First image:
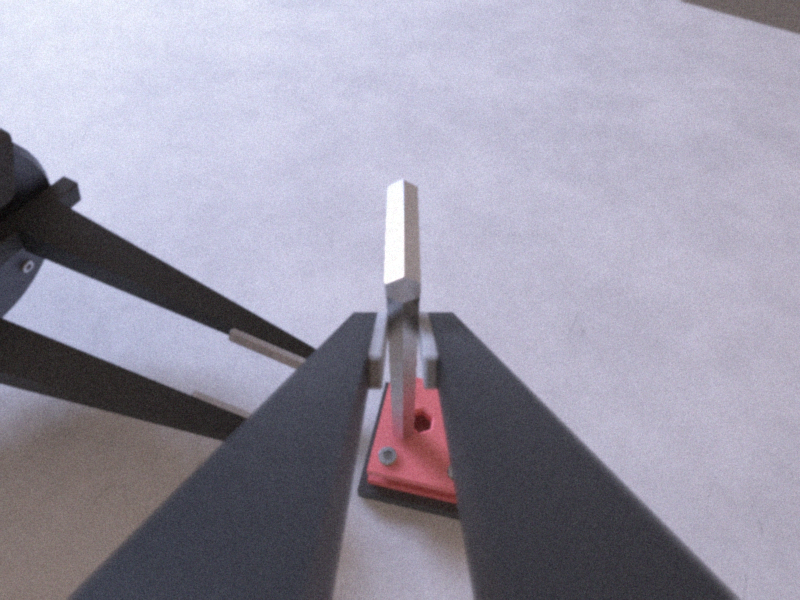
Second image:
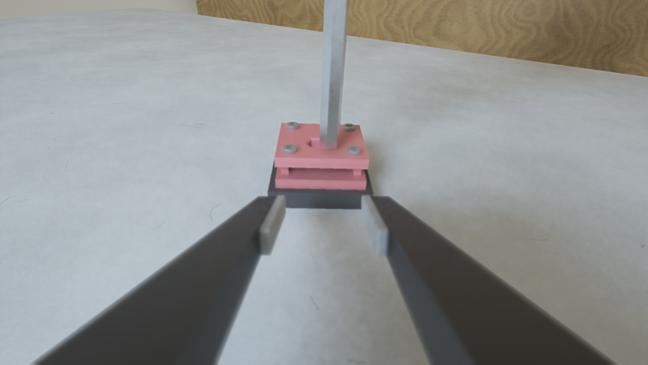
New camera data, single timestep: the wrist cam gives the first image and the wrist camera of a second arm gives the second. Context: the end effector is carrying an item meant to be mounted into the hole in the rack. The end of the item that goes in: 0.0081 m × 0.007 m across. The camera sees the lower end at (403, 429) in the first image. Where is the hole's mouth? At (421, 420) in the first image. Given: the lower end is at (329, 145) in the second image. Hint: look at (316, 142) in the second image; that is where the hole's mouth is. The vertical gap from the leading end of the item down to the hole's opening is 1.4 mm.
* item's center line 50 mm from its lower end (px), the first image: (403, 347)
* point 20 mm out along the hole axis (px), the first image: (426, 394)
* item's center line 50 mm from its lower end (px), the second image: (336, 5)
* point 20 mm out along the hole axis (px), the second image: (318, 95)
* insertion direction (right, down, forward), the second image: [-0.04, 0.83, 0.55]
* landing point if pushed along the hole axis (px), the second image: (328, 148)
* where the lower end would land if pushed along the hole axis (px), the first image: (402, 430)
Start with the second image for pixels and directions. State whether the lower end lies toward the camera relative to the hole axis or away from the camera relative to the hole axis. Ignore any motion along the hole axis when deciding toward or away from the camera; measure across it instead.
toward
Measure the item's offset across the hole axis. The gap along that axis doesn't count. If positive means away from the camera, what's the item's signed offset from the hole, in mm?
-5.3 mm
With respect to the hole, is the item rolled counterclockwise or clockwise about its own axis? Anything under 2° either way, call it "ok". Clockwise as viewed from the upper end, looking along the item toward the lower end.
counterclockwise
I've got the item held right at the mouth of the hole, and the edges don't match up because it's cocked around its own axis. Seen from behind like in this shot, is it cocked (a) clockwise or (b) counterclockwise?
b
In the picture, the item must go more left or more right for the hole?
More left
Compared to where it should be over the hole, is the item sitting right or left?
right
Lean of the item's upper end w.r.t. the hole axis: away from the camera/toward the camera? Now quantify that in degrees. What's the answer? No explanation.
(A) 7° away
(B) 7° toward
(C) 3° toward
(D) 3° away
C
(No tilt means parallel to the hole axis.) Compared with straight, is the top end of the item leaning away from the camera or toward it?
Toward
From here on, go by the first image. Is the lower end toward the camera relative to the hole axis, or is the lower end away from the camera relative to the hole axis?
toward
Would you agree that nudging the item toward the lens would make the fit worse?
Yes
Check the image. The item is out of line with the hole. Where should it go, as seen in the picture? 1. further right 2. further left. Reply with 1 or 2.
1
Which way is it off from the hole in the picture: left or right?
Left
